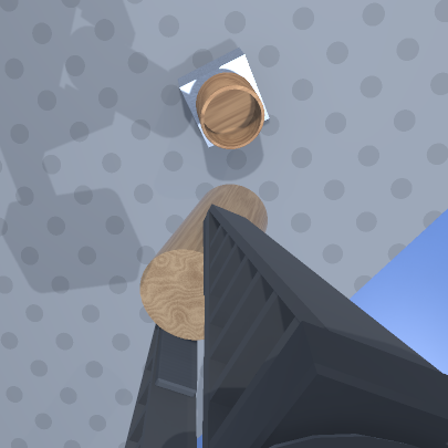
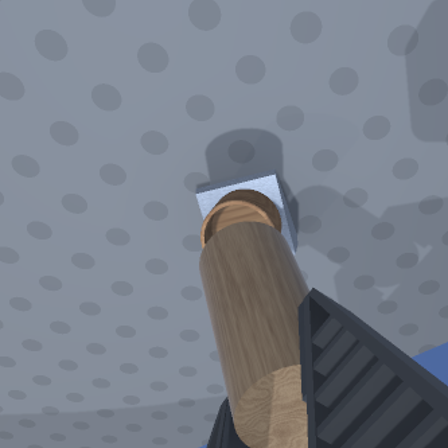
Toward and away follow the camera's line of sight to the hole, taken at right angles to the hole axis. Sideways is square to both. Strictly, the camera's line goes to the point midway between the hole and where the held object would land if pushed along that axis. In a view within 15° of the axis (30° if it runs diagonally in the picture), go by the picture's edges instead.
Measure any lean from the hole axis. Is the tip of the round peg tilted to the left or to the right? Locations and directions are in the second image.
The tip is tilted to the left.

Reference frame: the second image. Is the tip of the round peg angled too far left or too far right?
Too far left

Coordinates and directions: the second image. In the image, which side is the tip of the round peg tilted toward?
Left

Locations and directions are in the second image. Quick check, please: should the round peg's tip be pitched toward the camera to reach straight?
No

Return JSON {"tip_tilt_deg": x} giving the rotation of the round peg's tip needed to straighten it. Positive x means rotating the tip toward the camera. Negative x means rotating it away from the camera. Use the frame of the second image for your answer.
{"tip_tilt_deg": -4}

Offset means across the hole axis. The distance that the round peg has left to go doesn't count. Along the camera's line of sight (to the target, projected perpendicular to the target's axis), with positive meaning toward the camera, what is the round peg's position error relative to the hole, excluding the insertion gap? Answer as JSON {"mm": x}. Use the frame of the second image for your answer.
{"mm": 15.5}

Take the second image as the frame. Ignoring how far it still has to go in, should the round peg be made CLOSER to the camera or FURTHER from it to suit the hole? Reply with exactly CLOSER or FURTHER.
FURTHER

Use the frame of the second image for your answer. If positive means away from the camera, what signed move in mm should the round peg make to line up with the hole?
+15.5 mm

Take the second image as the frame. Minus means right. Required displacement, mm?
5.6 mm

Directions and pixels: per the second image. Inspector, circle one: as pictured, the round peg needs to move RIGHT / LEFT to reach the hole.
Left
